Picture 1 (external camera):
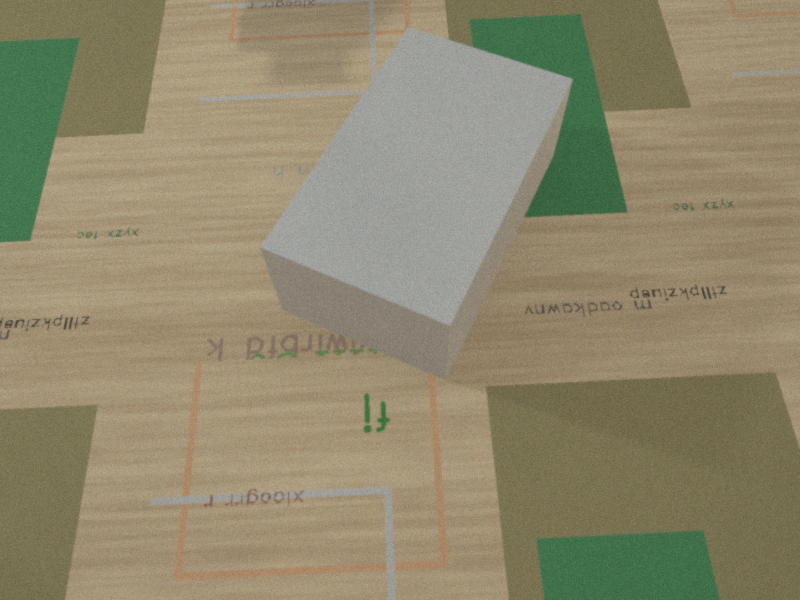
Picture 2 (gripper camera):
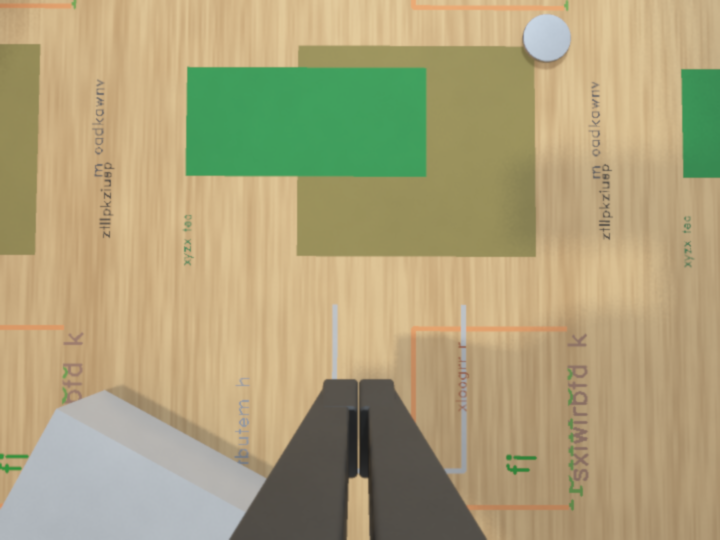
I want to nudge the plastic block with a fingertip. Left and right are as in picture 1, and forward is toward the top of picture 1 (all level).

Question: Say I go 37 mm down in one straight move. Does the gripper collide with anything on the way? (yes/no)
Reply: no
